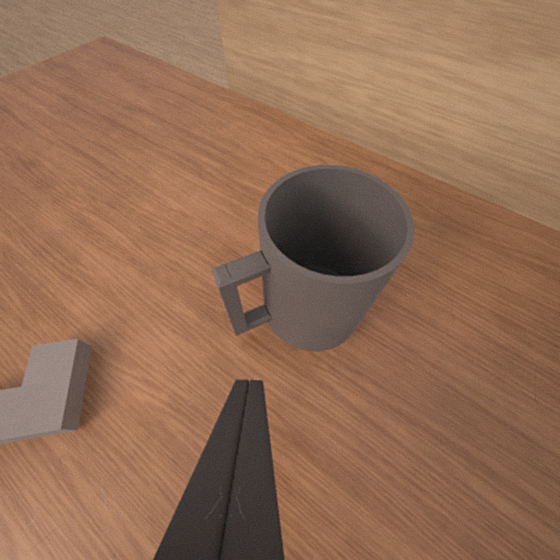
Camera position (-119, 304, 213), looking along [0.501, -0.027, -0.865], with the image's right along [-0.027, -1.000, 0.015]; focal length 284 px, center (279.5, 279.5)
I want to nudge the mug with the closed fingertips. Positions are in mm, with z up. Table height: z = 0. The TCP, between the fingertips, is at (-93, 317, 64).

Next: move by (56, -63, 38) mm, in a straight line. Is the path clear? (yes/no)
no
